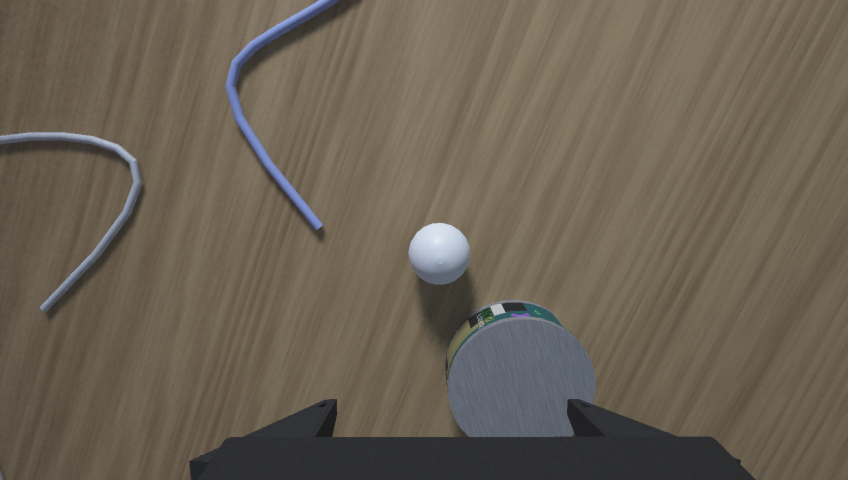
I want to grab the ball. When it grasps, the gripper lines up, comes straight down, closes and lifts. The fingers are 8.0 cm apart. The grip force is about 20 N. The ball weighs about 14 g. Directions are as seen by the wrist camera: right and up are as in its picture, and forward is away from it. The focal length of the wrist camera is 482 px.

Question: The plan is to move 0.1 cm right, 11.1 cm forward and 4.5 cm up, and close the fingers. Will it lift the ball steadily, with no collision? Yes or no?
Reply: Yes

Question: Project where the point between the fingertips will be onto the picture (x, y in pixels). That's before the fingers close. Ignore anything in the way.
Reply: (443, 262)

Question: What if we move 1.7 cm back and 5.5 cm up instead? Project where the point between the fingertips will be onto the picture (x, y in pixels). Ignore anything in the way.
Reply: (455, 247)
